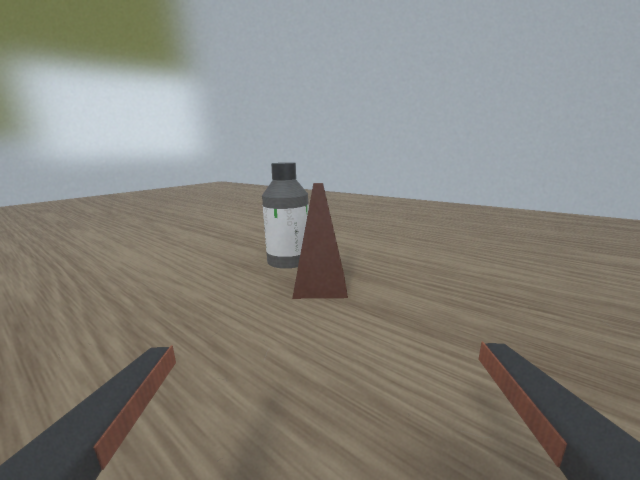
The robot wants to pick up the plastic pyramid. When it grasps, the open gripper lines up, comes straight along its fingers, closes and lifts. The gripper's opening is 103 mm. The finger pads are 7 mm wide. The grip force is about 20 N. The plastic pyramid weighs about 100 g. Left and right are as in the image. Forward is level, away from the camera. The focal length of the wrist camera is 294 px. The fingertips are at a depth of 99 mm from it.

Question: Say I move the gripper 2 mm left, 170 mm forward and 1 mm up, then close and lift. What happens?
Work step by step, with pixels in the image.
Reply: Open fingertips: (262, 224) and (378, 222)
Their height above the table: 71 mm
Way in: clear.
Between the pads: nothing. They close 7 mm short of it.
Answer: The fingers miss it, and close on air.
